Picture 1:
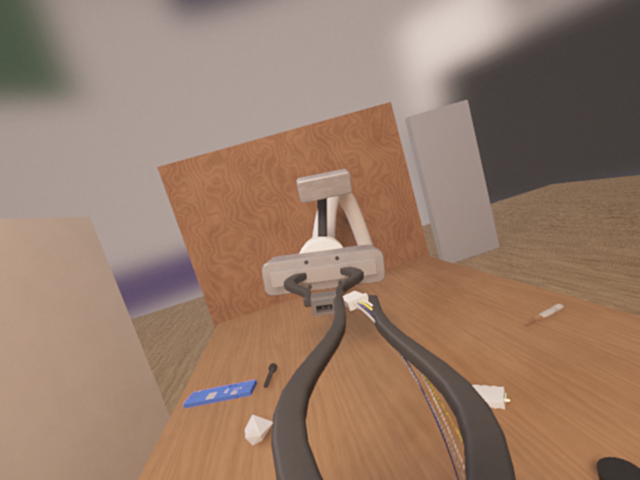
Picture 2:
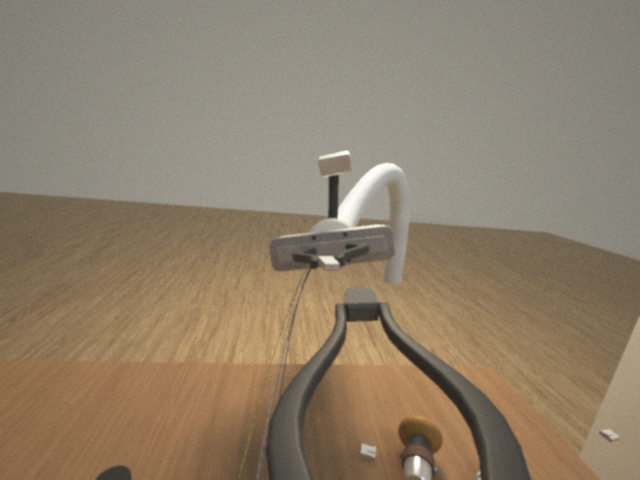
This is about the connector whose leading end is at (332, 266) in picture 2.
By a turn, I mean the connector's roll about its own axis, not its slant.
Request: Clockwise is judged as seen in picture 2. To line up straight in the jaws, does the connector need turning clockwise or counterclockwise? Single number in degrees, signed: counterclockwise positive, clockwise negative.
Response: 16
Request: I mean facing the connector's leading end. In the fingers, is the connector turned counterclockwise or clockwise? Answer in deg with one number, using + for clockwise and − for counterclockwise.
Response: 16
